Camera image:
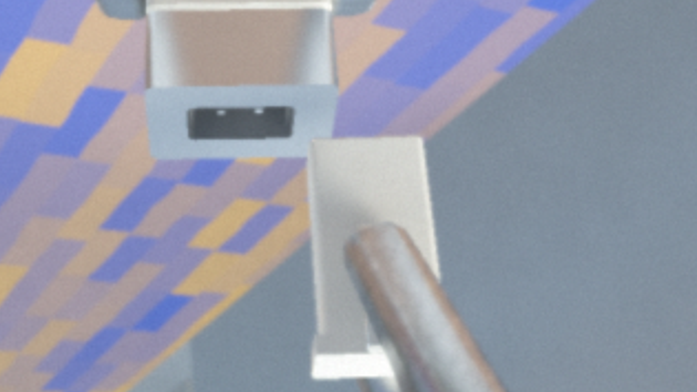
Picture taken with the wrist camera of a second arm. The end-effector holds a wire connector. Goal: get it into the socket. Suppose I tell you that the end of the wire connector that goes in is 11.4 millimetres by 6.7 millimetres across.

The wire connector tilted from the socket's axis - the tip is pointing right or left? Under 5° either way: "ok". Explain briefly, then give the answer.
Tip at [362, 150]
20 mm back along its center line: [381, 342]
If it were straight, that would be at [381, 339]
The difference has a component of 0.2 px left
At about 10.72 px/mm, that's 0.2 / 10.72 = 0.0 mm
Its back end leans asin(0.0 / 20) = 0° that way
Final answer: ok
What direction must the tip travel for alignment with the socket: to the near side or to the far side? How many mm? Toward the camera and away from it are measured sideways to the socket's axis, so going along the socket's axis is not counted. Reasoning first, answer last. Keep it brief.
Tip at [362, 150], socket at [240, 123]
Gap along the axis ≈ 7.2 mm
Pushed straight in, it lands at [356, 90]
Its miss has a component of 26.1 px to the near side
Scale that way ≈ 4.69 px/mm
Offset = 26.1 / 4.69 = 5.6 mm
Final answer: far side, 5.6 mm
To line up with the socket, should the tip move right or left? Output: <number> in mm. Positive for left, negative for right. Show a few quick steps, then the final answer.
Tip at [362, 150], socket at [240, 123]
Gap along the axis ≈ 7.2 mm
Pushed straight in, it lands at [356, 90]
Its miss has a component of 118.1 px right
Scale that way ≈ 9.24 px/mm
Offset = 118.1 / 9.24 = 12.8 mm
Final answer: 12.8
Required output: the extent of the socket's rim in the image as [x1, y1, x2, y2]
[186, 106, 295, 140]
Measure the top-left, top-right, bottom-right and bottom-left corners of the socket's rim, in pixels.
[186, 108], [295, 106], [292, 138], [187, 140]
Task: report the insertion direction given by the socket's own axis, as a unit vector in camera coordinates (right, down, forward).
[-0.02, -0.83, 0.56]
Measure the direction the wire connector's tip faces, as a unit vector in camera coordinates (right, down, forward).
[-0.02, -0.85, 0.52]
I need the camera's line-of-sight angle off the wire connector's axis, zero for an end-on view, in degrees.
64°
